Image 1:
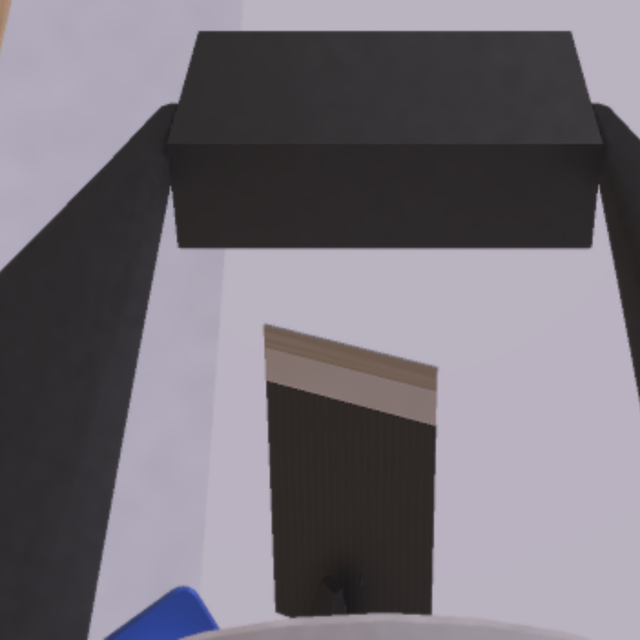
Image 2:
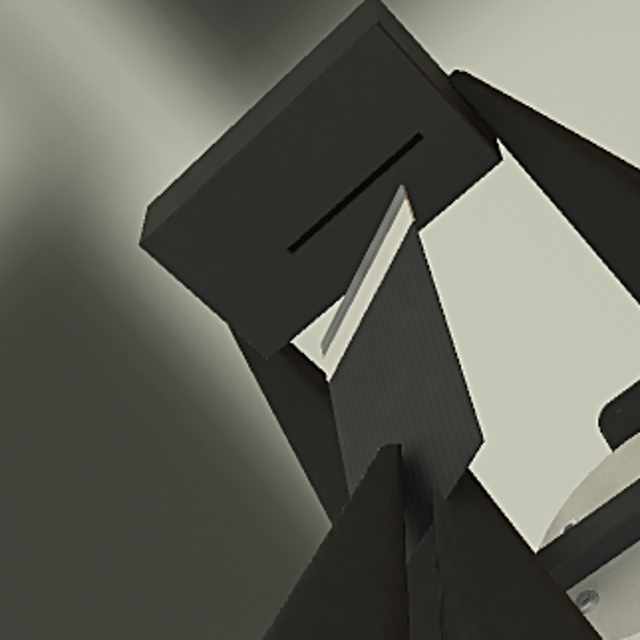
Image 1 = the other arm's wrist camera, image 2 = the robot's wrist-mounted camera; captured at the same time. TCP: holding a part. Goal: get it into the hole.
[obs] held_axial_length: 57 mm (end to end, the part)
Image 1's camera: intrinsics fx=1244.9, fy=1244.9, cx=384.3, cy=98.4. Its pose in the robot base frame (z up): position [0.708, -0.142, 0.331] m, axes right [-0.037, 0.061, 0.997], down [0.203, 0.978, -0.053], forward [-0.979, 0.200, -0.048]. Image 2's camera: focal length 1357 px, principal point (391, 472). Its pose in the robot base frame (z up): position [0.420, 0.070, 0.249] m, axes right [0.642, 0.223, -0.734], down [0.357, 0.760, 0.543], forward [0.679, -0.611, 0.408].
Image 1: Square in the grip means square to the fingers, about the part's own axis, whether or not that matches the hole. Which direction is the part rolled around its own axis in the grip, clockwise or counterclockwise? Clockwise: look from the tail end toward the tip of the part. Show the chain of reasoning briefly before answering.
Across its tip, its midline runs from (268, 325) to (432, 366)
Square in the fingers, that would run from (297, 306) to (405, 388)
So it's rolled about 29° clockwise
=> Clockwise
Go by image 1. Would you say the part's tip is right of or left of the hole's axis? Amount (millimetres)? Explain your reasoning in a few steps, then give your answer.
Tip at (348, 345), hole at (346, 196)
Gap along the axis ≈ 26.5 mm
Pushed straight in, it lands at (345, 195)
Its miss has a component of 1.2 px left
Scale that way ≈ 7.43 px/mm
Offset = 1.2 / 7.43 = 0.2 mm
=> Left, 0.2 mm
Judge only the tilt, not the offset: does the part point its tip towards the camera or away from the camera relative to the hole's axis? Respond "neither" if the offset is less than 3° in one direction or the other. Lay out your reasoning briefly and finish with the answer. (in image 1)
Tip at (348, 345)
30 mm back along its center line: (349, 508)
If it were straight, that would be at (351, 489)
The difference has a component of 19.5 px towards the camera
At about 5.02 px/mm, that's 19.5 / 5.02 = 3.9 mm
Its tail end leans asin(3.9 / 30) = 7° that way, so its tip points away from the camera
=> Away
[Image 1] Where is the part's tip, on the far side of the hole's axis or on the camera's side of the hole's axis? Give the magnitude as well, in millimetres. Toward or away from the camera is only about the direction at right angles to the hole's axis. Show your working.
Image 1: tip at (348, 345), hole at (346, 196)
Image 2: tip at (360, 267), hole at (354, 195)
Let g be the gap along the axis, d the offset away from image 1's camera, and s the offset to the right in image 1
s ≈ -0.2 mm
In image 1 it looks 21.6 mm out along the axis: 0.82 g - 0.57 d = 21.6
In image 2 it looks 0.0 mm across the axis (right is positive): -0.59 d - 0.81 s = 0.0
Solving: g = 26.5 mm, d = 0.3 mm
=> Far side, 0.3 mm
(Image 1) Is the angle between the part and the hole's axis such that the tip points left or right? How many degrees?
Right, 1°
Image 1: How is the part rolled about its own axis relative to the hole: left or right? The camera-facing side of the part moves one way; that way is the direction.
Left
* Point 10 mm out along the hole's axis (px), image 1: (347, 255)
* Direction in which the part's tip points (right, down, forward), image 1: [0.00, -0.92, -0.39]
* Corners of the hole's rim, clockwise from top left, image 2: (288, 249), (418, 134), (423, 138), (293, 253)
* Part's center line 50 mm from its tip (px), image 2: (415, 494)
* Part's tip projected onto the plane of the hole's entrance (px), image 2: (354, 193)
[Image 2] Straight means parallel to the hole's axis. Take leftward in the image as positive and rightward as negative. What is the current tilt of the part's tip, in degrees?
5°
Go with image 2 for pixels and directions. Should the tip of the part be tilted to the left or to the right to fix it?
The tip should be tilted to the right.
